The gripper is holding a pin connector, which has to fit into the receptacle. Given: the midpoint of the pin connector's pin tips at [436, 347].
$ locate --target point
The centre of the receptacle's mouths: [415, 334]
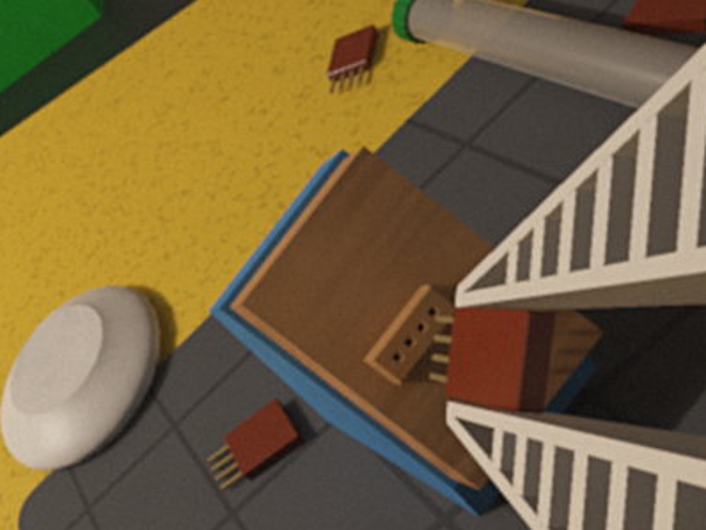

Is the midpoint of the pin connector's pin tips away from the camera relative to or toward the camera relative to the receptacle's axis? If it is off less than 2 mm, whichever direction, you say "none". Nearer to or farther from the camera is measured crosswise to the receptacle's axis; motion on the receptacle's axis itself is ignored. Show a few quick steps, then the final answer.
Tip at [436, 347], receptacle at [415, 334]
Gap along the axis ≈ 0.6 mm
Pushed straight in, it lands at [434, 347]
Its miss has a component of 19.3 px away from the camera
Scale that way ≈ 5.46 px/mm
Offset = 19.3 / 5.46 = 3.5 mm
So: Away
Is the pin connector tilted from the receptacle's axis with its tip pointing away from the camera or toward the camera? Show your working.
If it were straight, the pin connector would be seen about 24° from end-on
It's seen about 30° from end-on
Its rear end leans 30 - 24 = 6° away from the camera, so its tip points toward the camera
So: Toward
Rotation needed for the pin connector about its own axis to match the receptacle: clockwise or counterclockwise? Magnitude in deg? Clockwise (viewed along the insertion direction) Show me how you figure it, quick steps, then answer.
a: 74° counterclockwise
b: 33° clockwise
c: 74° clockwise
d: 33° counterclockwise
Across its tip, its midline runs from [432, 378] to [439, 315]
Matched to the receptacle, that would run from [416, 372] to [455, 322]
So it's rolled about 33° counterclockwise
So: b
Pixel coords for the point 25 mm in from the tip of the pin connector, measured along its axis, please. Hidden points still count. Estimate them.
[527, 361]
